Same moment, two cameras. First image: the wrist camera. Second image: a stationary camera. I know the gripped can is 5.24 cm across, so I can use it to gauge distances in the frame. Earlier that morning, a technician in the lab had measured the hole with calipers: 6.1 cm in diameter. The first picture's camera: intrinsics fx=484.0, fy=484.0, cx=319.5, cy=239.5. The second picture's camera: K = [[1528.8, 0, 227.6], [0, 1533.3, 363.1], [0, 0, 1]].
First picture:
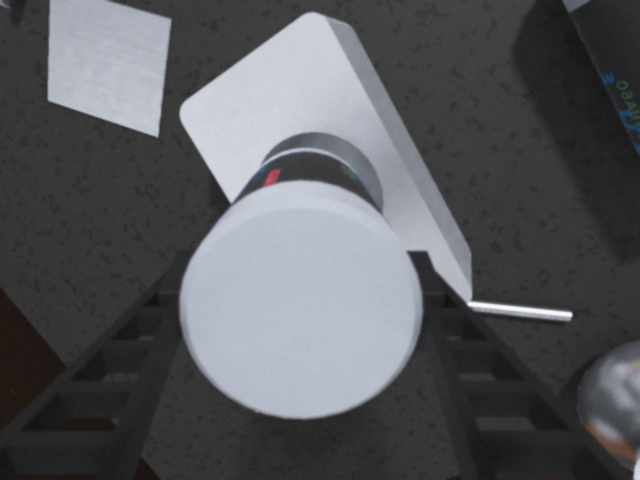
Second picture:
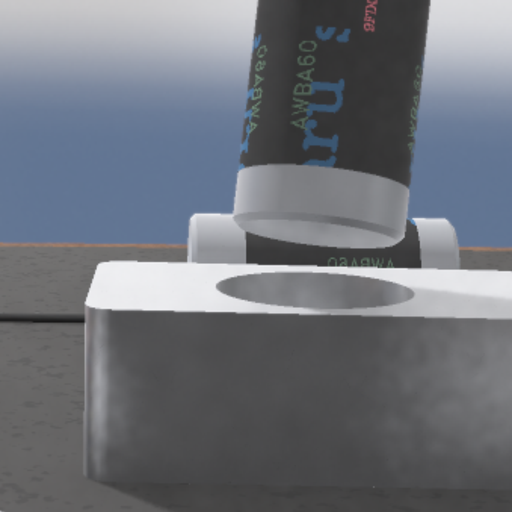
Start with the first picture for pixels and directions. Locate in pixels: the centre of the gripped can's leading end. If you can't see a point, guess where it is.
[306, 210]

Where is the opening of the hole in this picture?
[316, 200]

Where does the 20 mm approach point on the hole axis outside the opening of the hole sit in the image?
[303, 212]

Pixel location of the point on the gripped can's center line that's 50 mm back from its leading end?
[304, 244]

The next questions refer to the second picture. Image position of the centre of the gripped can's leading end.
[317, 234]

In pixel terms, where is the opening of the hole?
[314, 289]

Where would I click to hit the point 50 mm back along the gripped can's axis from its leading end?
[335, 72]

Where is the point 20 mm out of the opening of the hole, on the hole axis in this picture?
[317, 224]

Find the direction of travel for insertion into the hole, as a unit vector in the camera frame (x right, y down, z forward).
[-0.03, 0.97, 0.23]

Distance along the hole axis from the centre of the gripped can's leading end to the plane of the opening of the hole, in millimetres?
16.8 mm

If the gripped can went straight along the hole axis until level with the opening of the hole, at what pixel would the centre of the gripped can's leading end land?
[315, 289]

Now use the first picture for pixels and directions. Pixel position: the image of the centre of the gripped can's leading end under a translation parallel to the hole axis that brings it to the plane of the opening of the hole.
[317, 200]

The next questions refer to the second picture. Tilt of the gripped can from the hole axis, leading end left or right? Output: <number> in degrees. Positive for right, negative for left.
-4

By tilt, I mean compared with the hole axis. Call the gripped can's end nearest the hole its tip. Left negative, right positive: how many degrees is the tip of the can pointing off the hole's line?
-4°

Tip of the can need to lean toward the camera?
No

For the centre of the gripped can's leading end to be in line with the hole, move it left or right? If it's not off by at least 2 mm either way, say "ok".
ok
